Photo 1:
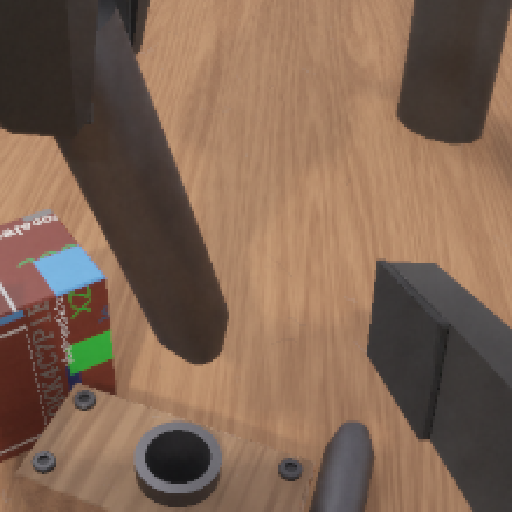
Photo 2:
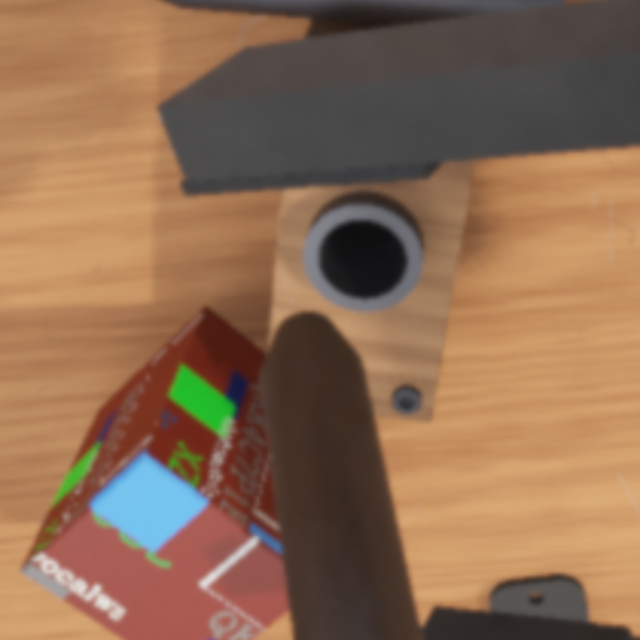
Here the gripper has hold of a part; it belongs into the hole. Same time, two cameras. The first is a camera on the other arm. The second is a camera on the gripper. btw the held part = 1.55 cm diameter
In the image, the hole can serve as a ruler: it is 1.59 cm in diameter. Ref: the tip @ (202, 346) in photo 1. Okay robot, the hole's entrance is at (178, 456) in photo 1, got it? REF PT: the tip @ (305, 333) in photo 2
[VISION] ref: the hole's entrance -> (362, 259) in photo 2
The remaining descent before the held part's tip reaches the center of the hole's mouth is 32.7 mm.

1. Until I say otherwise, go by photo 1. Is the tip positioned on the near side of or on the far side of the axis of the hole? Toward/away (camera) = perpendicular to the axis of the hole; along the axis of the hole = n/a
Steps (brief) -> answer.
Photo 1: tip at (202, 346), hole at (178, 456)
Photo 2: tip at (305, 333), hole at (362, 259)
Let g be the gap along the axis, d the offset away from photo 1's camera, and s the offset to the right in photo 1
s ≈ 4.7 mm
In photo 1 it looks 22.9 mm out along the axis: 0.58 g + 0.81 d - 0.02 s = 22.9
In photo 2 it looks -6.4 mm across the axis (right is positive): -0.91 d - 0.42 s = -6.4
Solving: g = 32.9 mm, d = 4.9 mm
=> far side
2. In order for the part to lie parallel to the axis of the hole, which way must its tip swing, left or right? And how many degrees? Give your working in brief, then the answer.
Tip at (202, 346)
50 mm back along its center line: (125, 169)
If it were straight, that would be at (209, 131)
The difference has a component of 81.8 px left
At about 6.25 px/mm, that's 81.8 / 6.25 = 13.1 mm
Its tail end leans asin(13.1 / 50) = 15° that way, so its tip points right
=> left, 15°
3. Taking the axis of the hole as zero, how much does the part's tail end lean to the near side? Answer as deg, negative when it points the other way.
10
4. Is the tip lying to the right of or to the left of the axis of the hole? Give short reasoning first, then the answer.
Tip at (202, 346), hole at (178, 456)
Gap along the axis ≈ 32.7 mm
Pushed straight in, it lands at (198, 440)
Its miss has a component of 19.7 px right
Scale that way ≈ 4.14 px/mm
Offset = 19.7 / 4.14 = 4.8 mm
=> right
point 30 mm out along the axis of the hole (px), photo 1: (178, 371)
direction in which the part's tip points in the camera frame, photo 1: [0.28, 0.53, 0.80]
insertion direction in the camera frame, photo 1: [0.01, 0.68, 0.73]
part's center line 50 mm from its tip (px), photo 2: (351, 601)
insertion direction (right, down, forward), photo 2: [0.00, -0.50, 0.87]
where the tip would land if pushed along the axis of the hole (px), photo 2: (329, 241)
